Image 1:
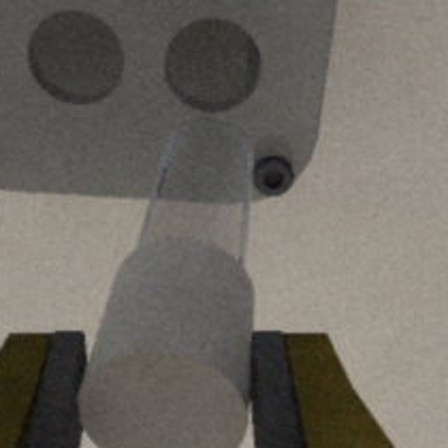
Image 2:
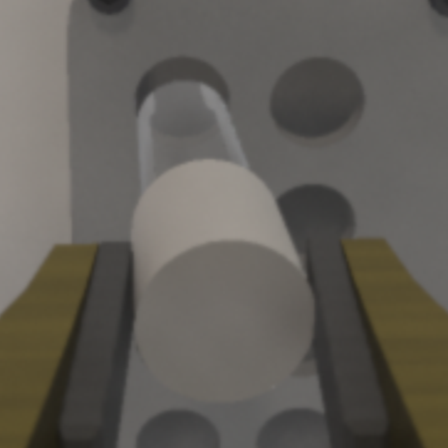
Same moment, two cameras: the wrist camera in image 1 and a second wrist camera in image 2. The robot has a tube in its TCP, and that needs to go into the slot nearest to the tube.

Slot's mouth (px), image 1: [212, 67]
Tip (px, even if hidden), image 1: [209, 155]
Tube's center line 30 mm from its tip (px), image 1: [177, 327]
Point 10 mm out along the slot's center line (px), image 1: [210, 96]
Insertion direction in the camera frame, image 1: [0.05, -0.55, 0.83]
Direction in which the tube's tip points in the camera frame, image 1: [0.10, -0.56, 0.82]
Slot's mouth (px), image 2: [182, 102]
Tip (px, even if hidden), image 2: [182, 121]
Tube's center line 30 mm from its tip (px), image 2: [211, 253]
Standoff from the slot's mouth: 17.3 mm
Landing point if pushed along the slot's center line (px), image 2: [180, 73]
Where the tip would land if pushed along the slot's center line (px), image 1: [213, 96]

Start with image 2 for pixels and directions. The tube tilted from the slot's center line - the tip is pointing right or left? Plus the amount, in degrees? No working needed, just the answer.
Left, 3°

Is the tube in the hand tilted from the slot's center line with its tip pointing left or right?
Left

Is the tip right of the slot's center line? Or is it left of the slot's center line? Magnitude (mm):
0.0 mm

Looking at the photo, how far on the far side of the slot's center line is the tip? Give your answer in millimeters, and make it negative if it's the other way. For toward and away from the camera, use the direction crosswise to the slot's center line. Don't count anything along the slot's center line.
-4.0

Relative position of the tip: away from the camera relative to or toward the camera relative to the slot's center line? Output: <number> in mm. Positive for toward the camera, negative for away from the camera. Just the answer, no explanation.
4.0

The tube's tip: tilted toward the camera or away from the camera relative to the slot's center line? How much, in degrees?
Away, 1°
